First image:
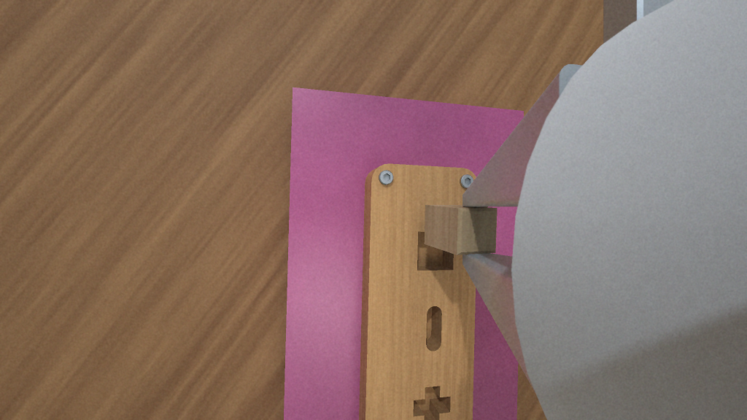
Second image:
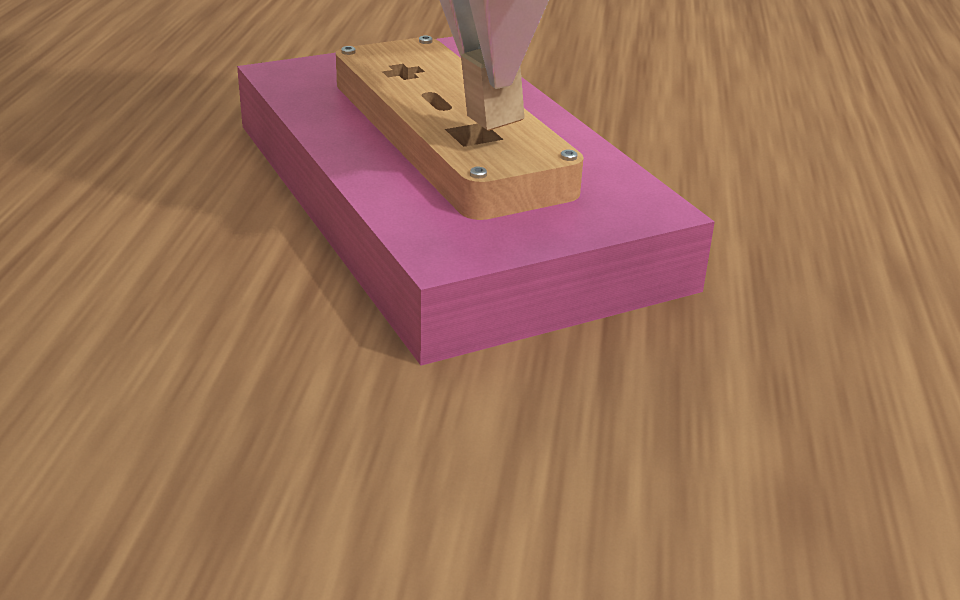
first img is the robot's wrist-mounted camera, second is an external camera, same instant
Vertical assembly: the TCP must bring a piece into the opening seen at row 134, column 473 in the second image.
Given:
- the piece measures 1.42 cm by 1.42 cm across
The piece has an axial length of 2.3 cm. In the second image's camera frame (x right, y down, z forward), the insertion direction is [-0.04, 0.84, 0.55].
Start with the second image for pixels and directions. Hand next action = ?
Tilt the piece's rear end 7° to the right, pivoting on its tip. Shift the piece 7 mm to the left and 9 mm away from the viewer. Then guide it straight in.
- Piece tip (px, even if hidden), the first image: (440, 224)
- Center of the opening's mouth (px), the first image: (435, 251)
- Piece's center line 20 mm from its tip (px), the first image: (473, 230)
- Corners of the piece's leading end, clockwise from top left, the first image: (426, 207), (455, 207), (454, 240), (425, 241)
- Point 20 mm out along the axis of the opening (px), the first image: (458, 258)
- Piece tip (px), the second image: (495, 119)
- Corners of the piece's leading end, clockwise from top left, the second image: (471, 118), (503, 108), (521, 120), (488, 130)
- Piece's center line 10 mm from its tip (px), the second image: (493, 91)
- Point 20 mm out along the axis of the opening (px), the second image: (475, 79)
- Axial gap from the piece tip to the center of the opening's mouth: 10 mm
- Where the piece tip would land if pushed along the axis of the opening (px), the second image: (494, 146)
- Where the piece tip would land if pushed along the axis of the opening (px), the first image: (431, 222)
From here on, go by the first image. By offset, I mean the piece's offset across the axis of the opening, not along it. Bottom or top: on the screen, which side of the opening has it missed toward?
top
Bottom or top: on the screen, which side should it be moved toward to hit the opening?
bottom
